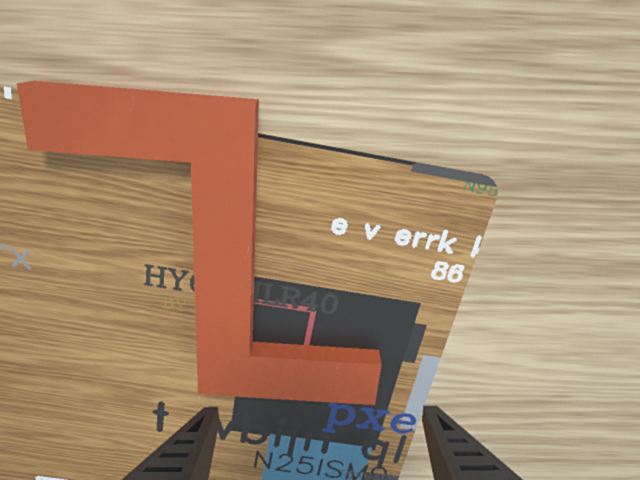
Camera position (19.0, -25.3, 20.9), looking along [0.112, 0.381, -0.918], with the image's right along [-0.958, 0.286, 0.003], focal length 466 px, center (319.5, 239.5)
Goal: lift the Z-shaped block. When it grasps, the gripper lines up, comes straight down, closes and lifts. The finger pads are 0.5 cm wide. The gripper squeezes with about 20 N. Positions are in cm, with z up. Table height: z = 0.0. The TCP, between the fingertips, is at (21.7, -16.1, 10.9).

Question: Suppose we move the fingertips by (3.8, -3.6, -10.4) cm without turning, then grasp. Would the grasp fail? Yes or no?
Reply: No

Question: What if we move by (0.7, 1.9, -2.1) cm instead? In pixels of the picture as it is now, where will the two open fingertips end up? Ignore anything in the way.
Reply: (232, 413) and (400, 412)

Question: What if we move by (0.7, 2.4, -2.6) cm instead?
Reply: (239, 414) and (400, 413)

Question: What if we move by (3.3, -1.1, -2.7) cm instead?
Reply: (130, 350) and (302, 349)

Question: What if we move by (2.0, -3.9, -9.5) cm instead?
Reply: (186, 198) and (315, 197)

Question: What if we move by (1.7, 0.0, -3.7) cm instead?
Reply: (194, 347) and (353, 346)

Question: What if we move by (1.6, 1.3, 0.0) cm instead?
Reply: (185, 457) and (379, 456)
